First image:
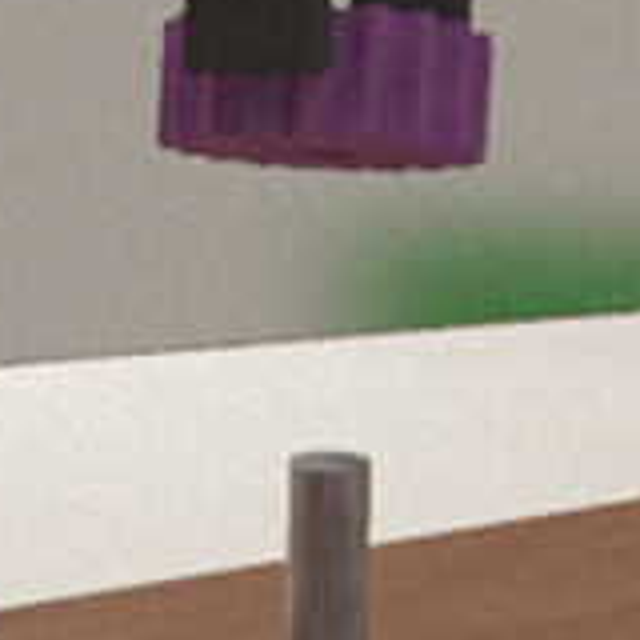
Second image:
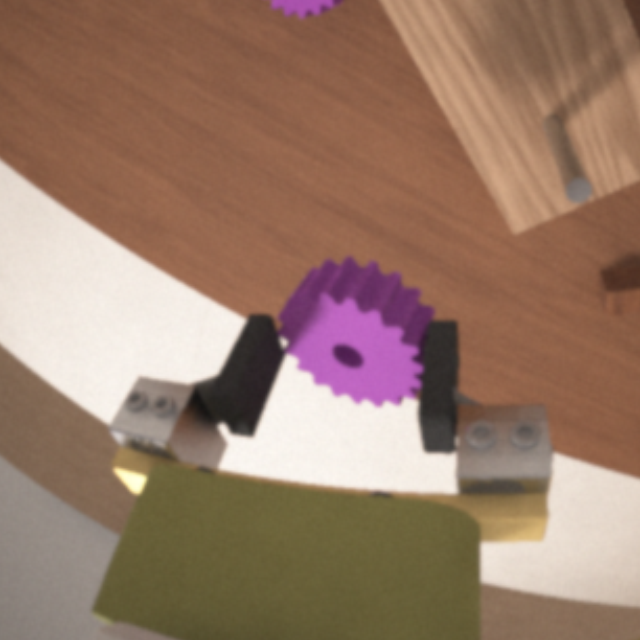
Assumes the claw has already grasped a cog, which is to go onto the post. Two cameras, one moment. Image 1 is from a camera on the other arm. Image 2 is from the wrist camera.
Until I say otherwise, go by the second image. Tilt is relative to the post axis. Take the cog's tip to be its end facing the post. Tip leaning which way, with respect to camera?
Toward the camera.

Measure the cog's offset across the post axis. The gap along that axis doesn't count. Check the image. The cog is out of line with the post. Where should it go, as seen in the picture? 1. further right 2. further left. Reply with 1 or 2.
1

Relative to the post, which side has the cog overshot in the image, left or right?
Left

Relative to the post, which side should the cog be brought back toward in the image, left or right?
Right

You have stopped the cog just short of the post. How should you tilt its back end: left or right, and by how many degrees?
Right, 10.8°

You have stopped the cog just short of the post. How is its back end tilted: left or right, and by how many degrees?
Left, 10.8°

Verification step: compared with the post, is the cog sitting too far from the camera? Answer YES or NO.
YES

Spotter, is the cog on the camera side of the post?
No
